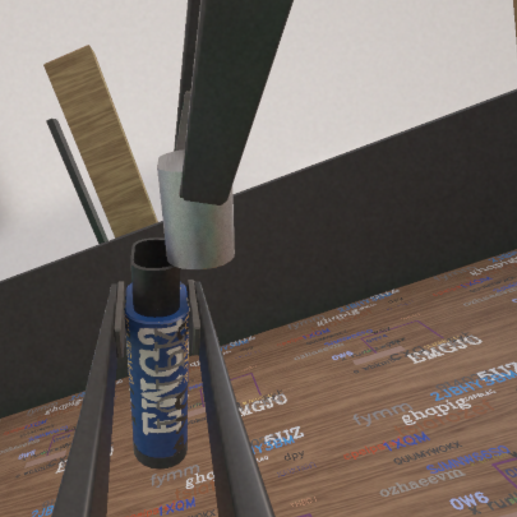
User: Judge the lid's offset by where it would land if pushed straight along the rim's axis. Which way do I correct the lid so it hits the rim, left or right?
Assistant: left

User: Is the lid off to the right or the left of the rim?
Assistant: It's off to the right.

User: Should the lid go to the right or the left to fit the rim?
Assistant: It should go to the left.

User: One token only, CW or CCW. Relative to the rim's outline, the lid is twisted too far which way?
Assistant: CW

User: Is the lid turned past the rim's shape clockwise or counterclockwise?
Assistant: clockwise

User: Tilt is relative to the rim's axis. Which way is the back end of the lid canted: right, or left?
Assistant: It's canted left.

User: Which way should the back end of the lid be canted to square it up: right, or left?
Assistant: It should be canted right.

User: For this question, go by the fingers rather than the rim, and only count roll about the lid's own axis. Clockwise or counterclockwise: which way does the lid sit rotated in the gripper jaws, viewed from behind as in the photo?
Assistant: Clockwise

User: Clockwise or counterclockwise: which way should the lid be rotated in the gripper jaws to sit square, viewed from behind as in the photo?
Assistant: Counterclockwise
